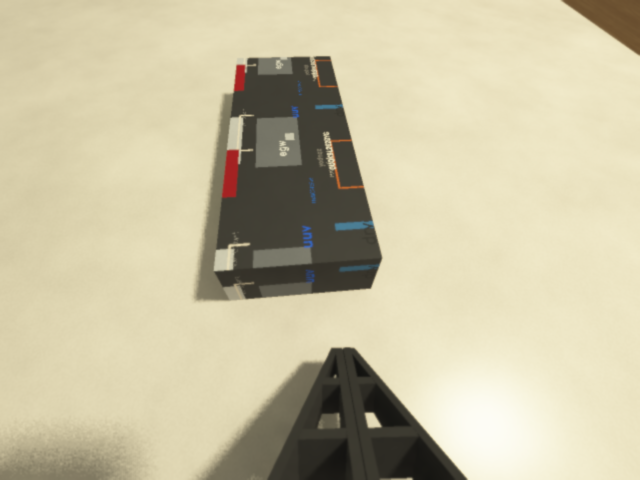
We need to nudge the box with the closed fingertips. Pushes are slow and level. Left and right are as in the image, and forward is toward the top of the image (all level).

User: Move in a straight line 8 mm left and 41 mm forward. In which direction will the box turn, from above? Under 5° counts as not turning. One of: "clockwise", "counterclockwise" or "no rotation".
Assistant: no rotation

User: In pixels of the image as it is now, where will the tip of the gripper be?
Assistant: (318, 248)

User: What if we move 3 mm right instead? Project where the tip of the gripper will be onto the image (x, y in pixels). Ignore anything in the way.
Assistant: (351, 357)

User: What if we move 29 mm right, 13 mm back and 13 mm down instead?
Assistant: (427, 407)

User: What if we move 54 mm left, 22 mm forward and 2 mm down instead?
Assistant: (187, 293)

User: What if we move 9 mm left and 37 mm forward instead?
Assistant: (314, 257)
